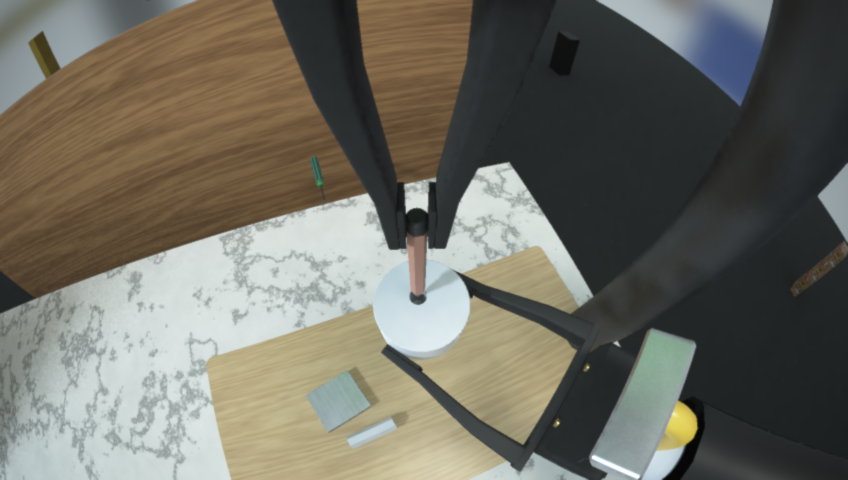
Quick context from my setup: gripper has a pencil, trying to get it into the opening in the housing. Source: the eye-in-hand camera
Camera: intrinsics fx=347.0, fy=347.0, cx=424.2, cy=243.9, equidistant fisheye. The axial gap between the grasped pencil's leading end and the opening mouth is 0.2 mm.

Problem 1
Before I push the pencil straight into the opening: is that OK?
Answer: Yes. It's lined up and straight, so guide it straight in.

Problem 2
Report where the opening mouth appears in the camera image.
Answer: (418, 296)

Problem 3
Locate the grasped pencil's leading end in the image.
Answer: (418, 296)

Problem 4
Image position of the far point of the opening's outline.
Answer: (418, 288)

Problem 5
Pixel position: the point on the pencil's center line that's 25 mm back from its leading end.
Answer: (417, 280)

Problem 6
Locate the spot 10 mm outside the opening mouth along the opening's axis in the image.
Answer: (418, 290)

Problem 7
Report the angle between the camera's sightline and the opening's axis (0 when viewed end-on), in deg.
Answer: 18

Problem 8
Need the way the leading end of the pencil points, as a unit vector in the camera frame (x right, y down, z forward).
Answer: [-0.01, 0.45, 0.89]

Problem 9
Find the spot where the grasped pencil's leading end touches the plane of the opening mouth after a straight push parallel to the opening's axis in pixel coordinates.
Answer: (418, 296)

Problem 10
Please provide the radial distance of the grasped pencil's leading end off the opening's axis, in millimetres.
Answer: 0

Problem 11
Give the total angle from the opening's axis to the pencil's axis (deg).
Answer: 0
